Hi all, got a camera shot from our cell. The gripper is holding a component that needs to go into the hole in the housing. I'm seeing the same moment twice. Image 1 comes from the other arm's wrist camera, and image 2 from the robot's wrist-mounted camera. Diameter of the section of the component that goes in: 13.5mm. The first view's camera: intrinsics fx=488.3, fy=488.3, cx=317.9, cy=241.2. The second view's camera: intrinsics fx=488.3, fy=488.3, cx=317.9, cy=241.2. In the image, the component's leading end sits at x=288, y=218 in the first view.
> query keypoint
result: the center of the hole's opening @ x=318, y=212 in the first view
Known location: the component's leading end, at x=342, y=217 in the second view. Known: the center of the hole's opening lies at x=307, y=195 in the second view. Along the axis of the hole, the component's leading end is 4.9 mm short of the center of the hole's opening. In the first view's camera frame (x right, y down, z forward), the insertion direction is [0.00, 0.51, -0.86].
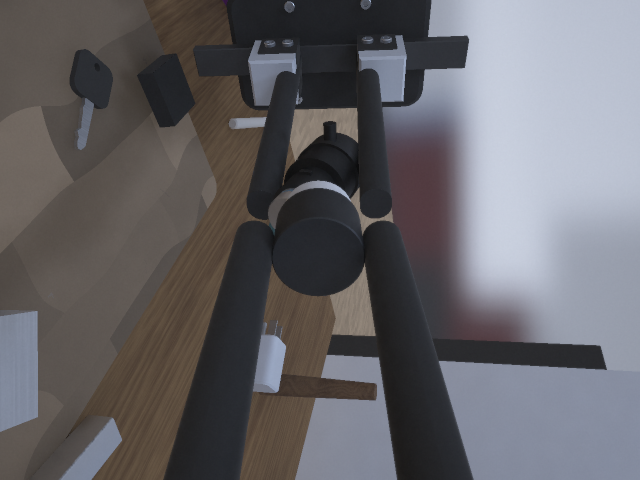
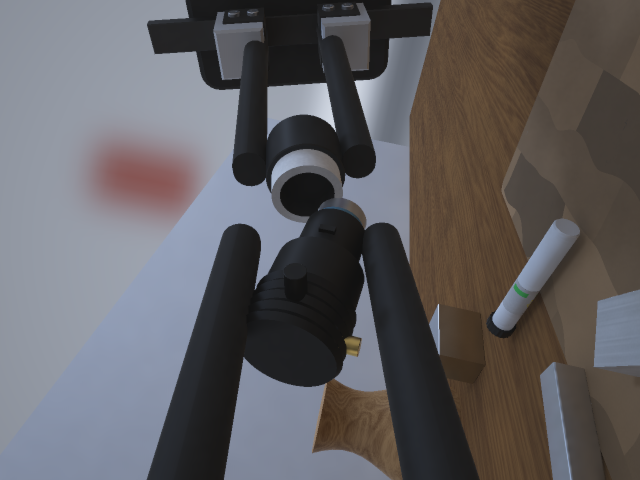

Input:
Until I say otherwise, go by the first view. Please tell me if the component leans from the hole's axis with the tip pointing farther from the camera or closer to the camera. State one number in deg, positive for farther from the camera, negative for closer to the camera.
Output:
3

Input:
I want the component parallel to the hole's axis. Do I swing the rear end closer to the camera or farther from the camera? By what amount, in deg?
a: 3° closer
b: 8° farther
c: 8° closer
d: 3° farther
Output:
d

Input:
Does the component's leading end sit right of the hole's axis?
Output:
no

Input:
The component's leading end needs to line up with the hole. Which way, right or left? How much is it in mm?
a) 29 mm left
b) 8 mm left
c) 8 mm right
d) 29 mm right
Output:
c

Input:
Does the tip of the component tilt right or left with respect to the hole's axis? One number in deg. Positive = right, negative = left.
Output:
-21

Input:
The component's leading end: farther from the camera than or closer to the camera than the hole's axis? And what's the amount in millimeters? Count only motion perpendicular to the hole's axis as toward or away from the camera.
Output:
farther, 5 mm
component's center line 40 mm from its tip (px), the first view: x=333, y=167
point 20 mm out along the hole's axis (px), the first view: x=318, y=183
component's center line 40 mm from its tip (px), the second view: x=293, y=334
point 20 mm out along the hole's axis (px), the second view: x=312, y=246
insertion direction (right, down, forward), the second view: [-0.07, -0.68, 0.73]
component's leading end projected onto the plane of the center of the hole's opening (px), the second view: x=340, y=206
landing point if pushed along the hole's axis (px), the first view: x=287, y=226

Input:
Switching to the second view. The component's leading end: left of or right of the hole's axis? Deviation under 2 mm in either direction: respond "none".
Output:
right
